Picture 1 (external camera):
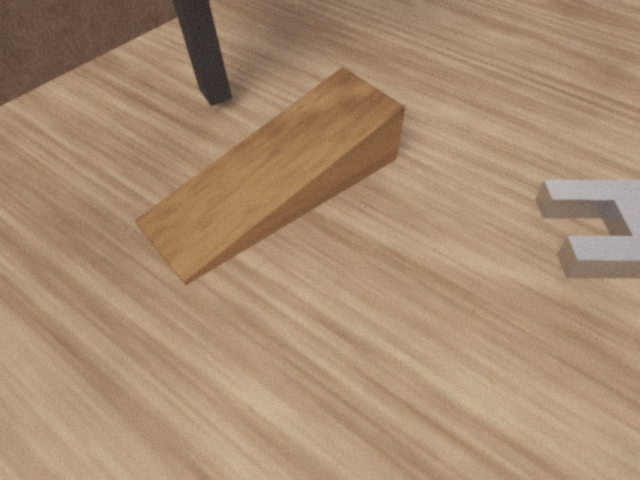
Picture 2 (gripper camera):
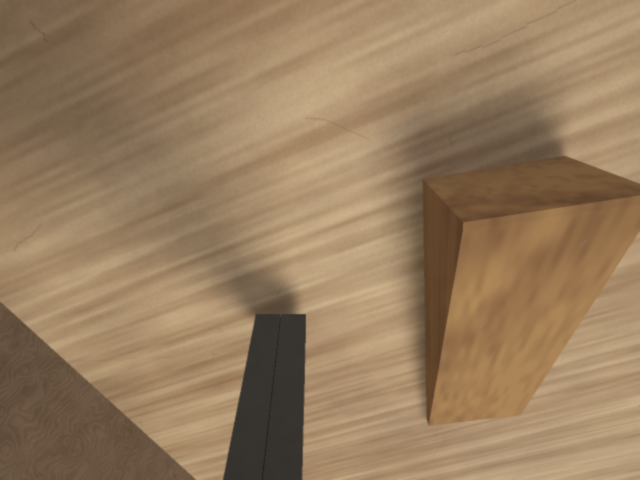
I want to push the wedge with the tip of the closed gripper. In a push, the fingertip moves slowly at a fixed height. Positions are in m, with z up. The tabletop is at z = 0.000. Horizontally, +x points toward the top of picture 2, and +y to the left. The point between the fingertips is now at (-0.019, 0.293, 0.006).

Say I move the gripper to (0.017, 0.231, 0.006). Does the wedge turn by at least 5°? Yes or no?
Yes
